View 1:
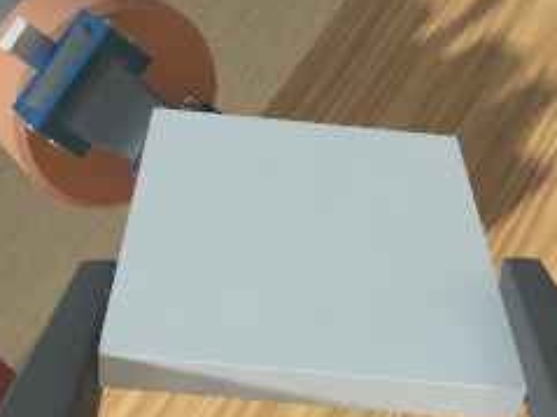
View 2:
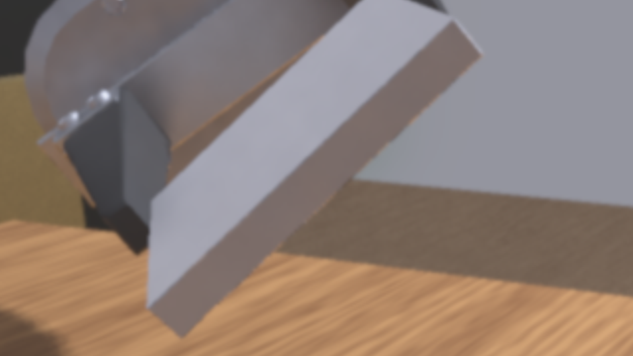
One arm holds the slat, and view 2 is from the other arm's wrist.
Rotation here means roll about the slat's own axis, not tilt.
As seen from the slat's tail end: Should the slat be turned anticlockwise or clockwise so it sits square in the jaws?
Anticlockwise
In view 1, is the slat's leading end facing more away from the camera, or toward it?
Away
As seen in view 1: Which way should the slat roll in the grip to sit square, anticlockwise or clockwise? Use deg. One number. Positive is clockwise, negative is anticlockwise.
-7
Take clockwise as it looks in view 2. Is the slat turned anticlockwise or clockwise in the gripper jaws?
Anticlockwise
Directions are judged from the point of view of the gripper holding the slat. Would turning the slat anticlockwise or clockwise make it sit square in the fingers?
Anticlockwise
